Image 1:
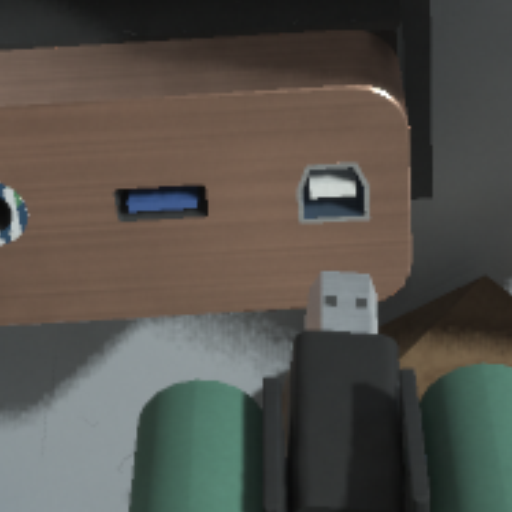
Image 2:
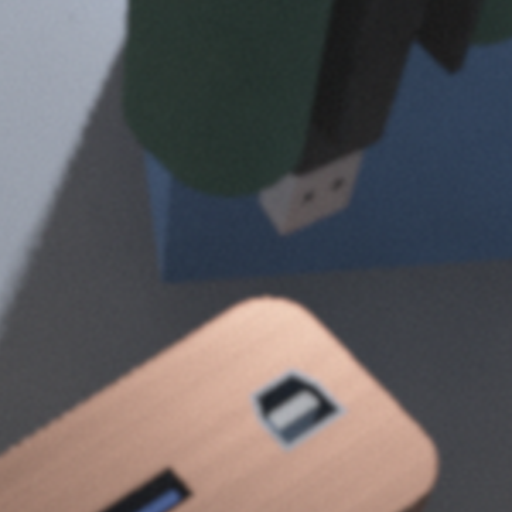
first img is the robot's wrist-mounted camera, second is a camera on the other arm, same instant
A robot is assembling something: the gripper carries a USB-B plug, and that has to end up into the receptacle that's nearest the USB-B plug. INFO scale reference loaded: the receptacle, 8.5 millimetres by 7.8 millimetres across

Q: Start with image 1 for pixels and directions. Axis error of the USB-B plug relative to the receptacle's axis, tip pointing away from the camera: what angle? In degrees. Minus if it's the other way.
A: -5
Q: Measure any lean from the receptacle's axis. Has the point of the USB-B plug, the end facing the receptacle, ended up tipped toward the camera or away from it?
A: Toward the camera
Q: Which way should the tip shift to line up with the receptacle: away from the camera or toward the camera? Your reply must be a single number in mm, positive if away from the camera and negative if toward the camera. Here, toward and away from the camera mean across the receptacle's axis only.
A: 6
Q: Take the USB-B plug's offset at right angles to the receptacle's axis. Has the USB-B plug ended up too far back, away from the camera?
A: No
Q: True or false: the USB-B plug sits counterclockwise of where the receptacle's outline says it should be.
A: False.
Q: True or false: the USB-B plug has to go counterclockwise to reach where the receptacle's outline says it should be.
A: True.
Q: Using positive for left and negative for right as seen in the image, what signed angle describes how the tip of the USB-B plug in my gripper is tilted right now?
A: -2°
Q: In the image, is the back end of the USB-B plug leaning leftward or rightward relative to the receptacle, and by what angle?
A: Leftward, 2°
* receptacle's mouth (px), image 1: (333, 193)
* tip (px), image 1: (342, 294)
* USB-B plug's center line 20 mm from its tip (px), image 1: (343, 411)
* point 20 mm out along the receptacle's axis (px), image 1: (338, 273)
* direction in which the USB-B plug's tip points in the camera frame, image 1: [0.00, -0.68, 0.74]
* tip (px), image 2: (297, 195)
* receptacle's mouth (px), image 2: (293, 406)
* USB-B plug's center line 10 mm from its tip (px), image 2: (312, 138)
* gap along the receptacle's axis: 33 mm
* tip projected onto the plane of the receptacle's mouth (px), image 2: (264, 372)
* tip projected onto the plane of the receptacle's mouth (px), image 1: (333, 154)
